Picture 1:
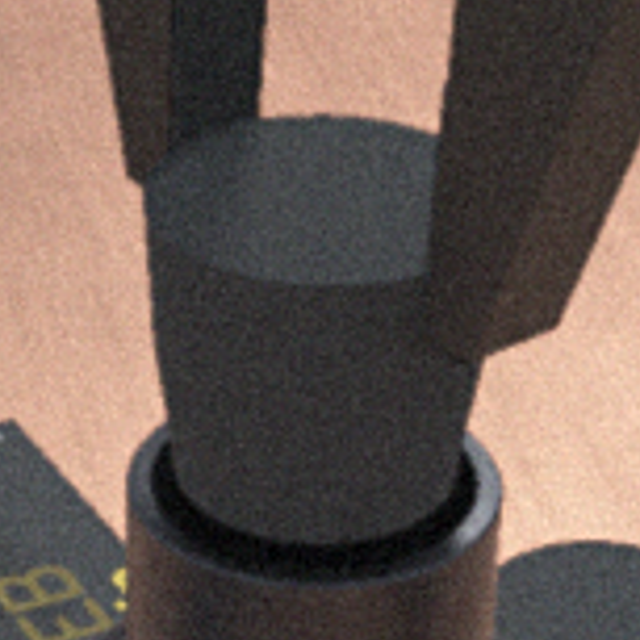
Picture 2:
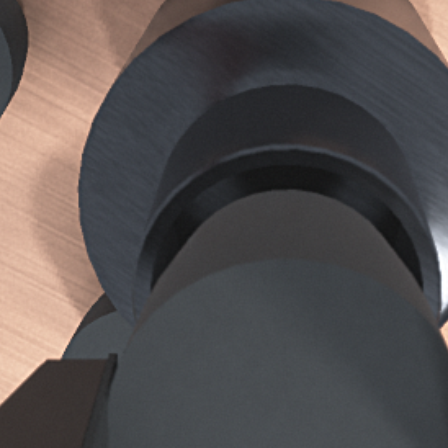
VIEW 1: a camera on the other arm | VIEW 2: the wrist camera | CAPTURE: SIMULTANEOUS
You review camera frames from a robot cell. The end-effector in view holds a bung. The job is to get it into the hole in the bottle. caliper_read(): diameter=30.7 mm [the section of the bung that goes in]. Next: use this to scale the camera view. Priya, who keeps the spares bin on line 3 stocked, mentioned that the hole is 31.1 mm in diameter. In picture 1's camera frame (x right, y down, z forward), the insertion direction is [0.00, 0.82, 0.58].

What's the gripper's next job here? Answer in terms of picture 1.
It's lined up and straight, so push it straight in.
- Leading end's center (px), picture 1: x=314, y=465
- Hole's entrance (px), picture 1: x=314, y=478
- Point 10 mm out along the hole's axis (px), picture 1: x=317, y=387
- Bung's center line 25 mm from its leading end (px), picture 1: x=323, y=228
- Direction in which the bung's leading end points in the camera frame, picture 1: [0.00, 0.82, 0.58]
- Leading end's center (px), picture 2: x=286, y=300
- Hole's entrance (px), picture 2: x=287, y=295
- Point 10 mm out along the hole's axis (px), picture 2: x=286, y=333
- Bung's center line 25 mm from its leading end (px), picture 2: x=287, y=410
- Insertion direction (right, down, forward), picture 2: [0.00, -0.22, 0.98]
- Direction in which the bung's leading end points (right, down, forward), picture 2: [0.00, -0.22, 0.97]
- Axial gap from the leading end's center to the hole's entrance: 1.5 mm
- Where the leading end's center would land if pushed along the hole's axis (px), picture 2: x=286, y=295
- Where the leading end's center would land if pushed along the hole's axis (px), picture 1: x=314, y=478
